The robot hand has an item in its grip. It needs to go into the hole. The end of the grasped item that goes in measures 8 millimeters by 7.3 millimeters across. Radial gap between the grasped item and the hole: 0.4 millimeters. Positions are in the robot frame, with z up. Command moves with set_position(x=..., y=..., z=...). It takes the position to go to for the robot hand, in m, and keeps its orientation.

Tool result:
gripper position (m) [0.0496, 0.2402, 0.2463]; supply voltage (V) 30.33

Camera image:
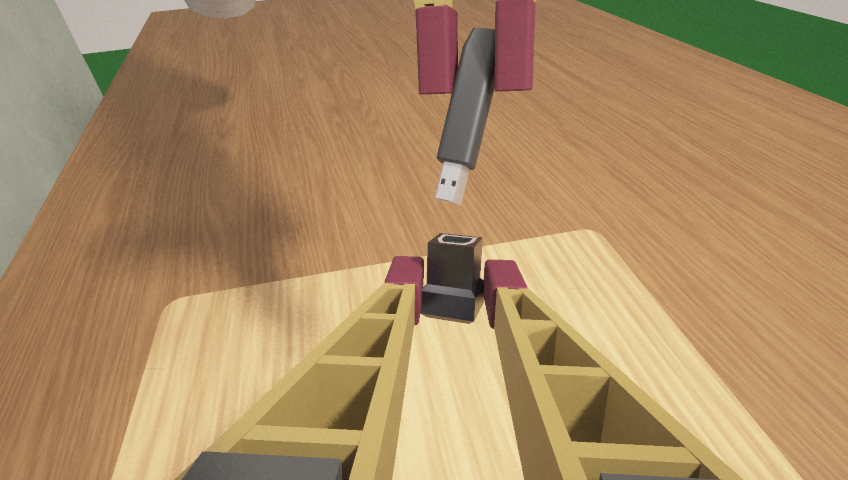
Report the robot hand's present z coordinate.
0.2463

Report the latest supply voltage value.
30.33 V
